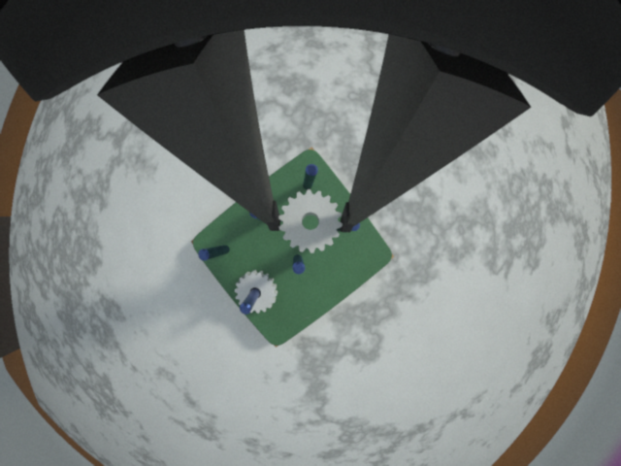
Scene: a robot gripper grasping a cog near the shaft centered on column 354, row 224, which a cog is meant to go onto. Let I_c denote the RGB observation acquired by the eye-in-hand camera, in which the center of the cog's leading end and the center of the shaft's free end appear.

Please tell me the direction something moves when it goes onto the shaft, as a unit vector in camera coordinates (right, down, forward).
[-0.08, -0.02, 1.00]
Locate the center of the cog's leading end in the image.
(310, 222)
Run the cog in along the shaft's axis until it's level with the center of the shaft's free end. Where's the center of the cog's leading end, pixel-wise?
(309, 223)
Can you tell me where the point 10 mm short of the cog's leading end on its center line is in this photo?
(310, 221)
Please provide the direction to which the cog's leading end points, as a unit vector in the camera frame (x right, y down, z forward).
[-0.02, 0.03, 1.00]
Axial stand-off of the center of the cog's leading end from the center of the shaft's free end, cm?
Hard to tell when looking along the axis: probably 0.30 to 1.90 cm. A side view would help.
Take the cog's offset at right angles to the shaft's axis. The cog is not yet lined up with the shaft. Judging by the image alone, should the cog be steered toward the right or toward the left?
Toward the right
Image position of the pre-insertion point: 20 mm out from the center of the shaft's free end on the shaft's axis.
(363, 223)
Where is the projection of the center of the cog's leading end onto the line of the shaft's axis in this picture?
(356, 224)
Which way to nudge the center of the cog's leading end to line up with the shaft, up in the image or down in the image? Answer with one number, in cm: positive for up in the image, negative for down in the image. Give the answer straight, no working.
-0.07
